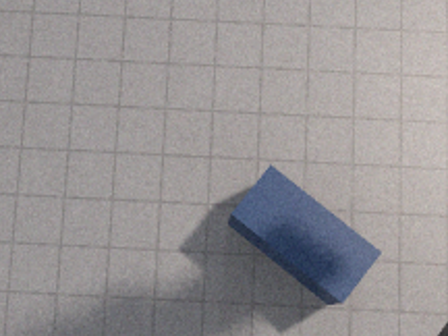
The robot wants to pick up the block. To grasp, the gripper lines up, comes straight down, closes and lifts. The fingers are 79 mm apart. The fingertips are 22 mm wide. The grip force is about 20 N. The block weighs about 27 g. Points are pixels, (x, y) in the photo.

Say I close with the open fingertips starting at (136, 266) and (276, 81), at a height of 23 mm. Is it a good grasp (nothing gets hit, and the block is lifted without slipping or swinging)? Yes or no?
No
